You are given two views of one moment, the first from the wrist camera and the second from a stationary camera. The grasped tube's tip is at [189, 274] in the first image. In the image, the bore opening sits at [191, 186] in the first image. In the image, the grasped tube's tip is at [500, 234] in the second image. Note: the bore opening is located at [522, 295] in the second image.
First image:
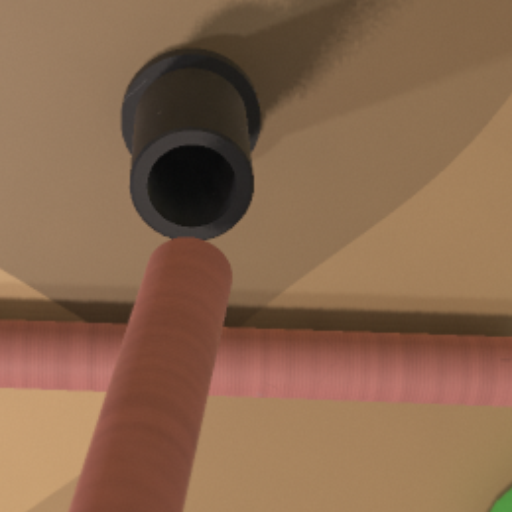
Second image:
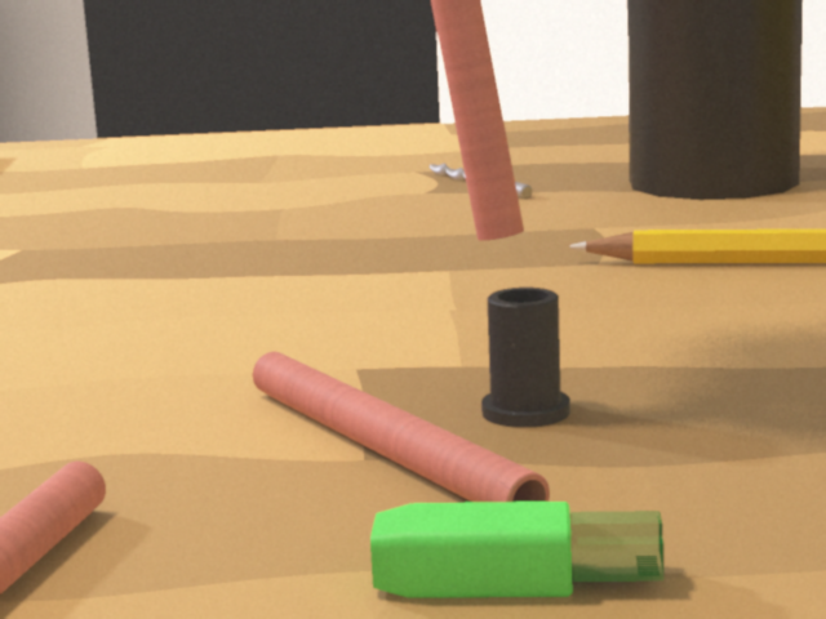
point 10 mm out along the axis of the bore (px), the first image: [192, 218]
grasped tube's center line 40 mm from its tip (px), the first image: [131, 491]
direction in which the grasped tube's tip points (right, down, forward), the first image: [0.20, -0.46, 0.86]
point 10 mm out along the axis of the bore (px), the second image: [521, 251]
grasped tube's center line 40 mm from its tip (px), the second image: [465, 47]
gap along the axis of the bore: 14.5 mm
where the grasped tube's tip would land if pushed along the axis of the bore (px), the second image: [502, 300]
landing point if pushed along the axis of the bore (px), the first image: [188, 224]
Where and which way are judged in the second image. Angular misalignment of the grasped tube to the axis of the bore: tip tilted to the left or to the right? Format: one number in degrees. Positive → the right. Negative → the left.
+9
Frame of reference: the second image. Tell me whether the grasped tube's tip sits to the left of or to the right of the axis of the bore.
left
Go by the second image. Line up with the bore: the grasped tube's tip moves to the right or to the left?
right
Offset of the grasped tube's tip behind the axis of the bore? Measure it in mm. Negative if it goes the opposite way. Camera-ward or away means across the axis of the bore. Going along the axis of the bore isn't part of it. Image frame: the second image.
-3.0
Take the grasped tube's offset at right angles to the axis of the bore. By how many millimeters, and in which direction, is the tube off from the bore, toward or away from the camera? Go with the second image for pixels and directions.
3.0 mm toward the camera
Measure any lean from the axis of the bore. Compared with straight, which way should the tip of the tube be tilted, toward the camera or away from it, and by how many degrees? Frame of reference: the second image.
Away from the camera, 3°
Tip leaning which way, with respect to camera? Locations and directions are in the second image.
Toward the camera.
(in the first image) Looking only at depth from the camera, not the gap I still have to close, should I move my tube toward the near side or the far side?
Toward the near side.
